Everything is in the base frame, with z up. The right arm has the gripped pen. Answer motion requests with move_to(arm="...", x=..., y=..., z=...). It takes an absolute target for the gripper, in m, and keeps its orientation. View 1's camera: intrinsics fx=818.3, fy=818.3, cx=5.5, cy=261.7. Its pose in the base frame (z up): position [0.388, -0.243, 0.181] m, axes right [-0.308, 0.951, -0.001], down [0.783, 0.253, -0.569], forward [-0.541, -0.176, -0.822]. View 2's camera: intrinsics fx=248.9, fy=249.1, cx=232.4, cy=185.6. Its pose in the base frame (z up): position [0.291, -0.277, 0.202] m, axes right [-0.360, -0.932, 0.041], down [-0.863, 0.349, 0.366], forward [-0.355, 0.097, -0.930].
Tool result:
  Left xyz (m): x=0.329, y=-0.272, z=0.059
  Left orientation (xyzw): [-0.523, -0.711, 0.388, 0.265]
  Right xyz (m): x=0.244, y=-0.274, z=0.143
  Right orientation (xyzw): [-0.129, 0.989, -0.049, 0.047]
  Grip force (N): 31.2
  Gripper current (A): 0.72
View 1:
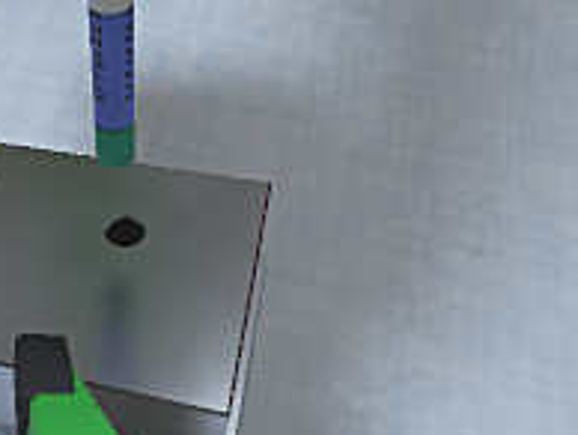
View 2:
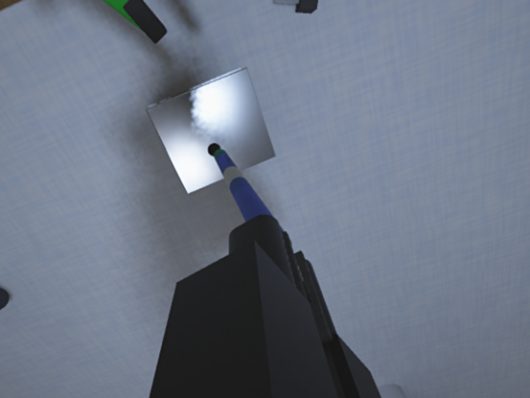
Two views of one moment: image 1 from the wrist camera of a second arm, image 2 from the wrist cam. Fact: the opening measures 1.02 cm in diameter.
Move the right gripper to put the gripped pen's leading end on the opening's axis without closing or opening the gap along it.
move_to(arm="right", x=0.243, y=-0.272, z=0.143)
